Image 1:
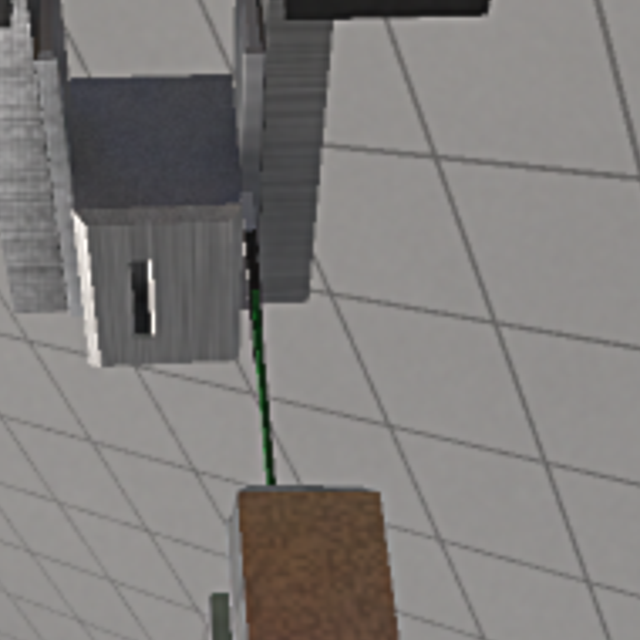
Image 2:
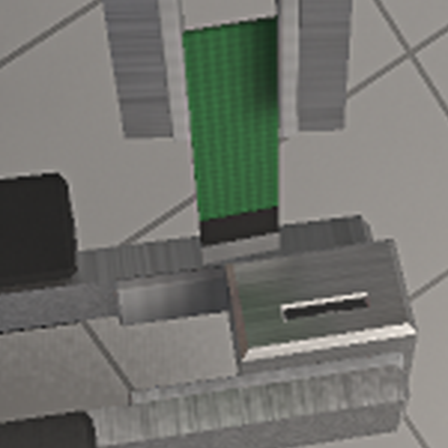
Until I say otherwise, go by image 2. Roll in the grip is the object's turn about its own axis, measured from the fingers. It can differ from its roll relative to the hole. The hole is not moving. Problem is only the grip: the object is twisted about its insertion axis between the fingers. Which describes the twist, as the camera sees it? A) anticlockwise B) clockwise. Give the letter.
A
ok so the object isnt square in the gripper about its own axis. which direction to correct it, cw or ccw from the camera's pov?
cw
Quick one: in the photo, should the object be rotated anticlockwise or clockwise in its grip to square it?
It should be rotated clockwise in its grip.
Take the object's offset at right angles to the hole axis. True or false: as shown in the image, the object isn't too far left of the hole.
False
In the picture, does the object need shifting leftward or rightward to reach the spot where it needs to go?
It needs shifting rightward.
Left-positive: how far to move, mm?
-10.6 mm
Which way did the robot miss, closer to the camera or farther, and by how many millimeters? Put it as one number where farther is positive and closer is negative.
+7.5 mm
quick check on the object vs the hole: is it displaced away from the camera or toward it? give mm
away from the camera, 7.5 mm
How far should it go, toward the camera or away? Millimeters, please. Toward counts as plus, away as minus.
+7.5 mm
